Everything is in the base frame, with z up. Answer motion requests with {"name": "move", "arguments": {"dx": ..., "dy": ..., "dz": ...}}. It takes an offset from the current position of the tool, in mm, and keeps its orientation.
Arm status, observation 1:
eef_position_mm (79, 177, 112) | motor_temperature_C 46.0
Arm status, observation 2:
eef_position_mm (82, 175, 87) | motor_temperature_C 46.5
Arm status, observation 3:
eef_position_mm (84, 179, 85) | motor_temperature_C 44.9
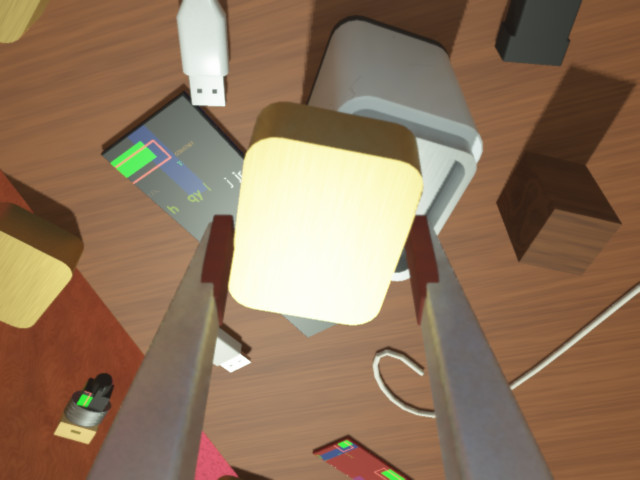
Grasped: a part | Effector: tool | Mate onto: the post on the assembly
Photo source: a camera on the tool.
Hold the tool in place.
{"name": "move", "arguments": {"dx": 0, "dy": 0, "dz": 0}}
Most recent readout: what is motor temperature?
44.9 C
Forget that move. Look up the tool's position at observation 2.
(82, 175, 87)
